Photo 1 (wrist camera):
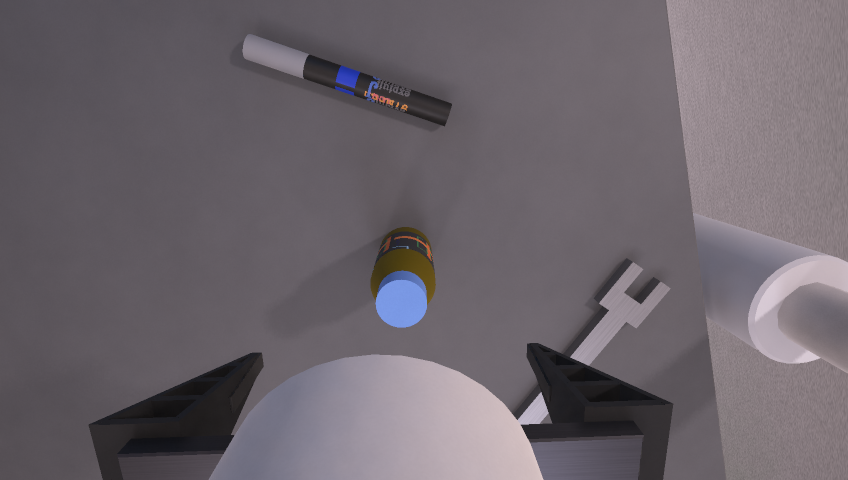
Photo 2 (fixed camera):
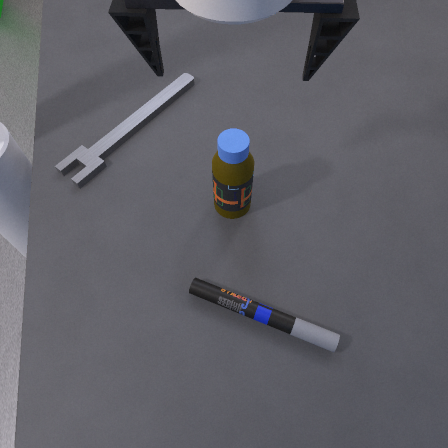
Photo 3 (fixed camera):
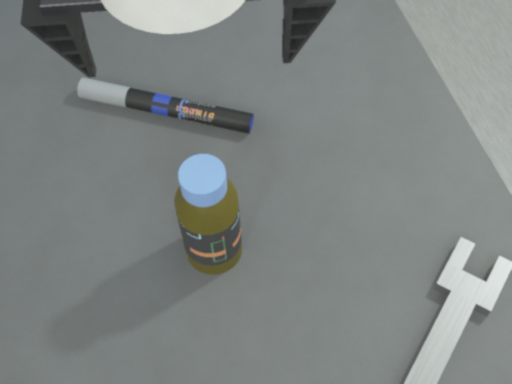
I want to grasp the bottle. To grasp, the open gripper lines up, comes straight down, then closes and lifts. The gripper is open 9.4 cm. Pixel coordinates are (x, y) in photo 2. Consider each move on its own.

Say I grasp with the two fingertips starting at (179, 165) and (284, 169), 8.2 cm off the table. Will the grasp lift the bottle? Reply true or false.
false

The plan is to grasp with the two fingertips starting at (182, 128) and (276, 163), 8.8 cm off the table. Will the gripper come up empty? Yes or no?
No

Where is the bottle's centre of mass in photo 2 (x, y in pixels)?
(232, 178)

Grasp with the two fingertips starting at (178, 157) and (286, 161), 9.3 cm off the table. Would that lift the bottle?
No.

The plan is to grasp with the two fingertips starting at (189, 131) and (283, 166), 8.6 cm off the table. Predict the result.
It's held firmly, and lifts cleanly.

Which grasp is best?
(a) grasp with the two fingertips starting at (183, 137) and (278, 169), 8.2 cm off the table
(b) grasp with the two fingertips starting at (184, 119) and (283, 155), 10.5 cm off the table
(a)

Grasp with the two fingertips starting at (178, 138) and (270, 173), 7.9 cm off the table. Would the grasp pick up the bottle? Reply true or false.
true

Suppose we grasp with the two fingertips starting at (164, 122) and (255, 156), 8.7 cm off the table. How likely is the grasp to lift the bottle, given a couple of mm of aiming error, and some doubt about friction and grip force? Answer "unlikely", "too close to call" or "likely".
too close to call

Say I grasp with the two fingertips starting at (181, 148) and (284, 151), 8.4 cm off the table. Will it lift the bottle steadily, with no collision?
Yes

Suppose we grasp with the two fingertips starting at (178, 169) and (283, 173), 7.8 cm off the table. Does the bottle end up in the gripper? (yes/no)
no
